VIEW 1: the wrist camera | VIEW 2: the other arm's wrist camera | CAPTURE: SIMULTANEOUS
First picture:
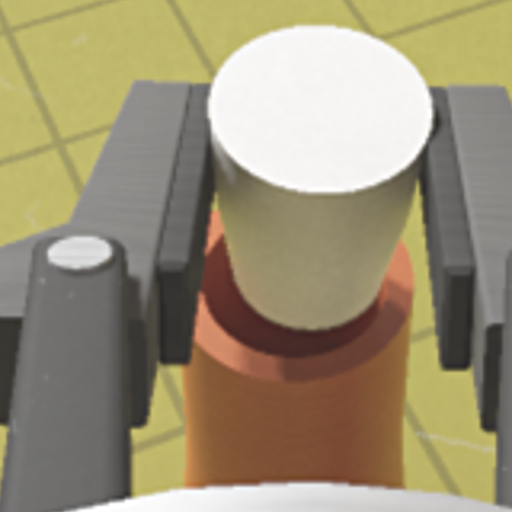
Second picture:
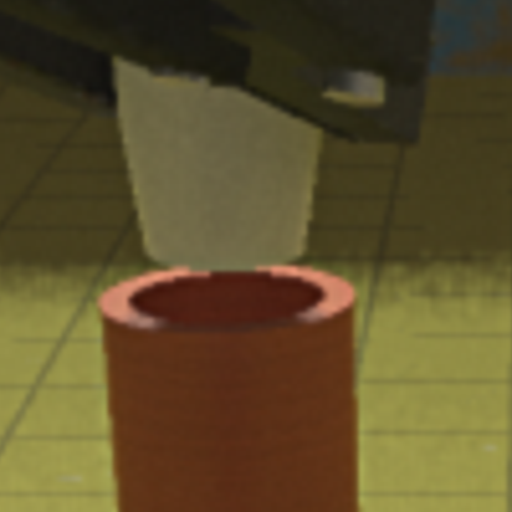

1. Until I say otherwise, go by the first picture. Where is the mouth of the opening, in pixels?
(294, 278)
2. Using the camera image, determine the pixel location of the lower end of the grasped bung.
(308, 265)
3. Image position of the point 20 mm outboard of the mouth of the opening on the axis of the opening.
(294, 149)
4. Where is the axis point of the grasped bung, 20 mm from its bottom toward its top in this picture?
(318, 132)
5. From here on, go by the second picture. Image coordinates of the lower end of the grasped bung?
(225, 249)
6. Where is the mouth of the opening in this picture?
(227, 297)
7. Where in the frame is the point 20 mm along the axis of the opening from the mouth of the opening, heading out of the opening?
(215, 74)
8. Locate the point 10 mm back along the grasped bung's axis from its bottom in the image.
(222, 137)
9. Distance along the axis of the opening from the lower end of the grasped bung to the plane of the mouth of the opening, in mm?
5 mm
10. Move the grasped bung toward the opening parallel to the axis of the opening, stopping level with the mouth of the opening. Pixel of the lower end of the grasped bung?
(228, 304)
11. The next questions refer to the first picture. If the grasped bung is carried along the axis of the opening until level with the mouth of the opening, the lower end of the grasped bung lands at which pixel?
(308, 296)
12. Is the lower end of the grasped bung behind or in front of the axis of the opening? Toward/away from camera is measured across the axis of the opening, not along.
in front
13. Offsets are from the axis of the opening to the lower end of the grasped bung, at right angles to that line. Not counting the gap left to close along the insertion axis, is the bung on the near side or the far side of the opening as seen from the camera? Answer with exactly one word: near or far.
near
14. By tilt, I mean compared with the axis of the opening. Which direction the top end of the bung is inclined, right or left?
It is inclined to the right.
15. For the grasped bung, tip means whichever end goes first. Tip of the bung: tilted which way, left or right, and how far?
2° to the left
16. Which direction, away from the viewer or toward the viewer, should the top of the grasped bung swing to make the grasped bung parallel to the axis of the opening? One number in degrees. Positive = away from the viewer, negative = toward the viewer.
+1
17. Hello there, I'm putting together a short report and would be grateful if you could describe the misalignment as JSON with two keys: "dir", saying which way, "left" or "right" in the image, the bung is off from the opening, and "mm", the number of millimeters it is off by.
{"dir": "right", "mm": 1}
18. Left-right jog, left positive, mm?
1 mm
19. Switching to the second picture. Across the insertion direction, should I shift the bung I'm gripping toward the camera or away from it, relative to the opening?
I should shift it away from the camera.
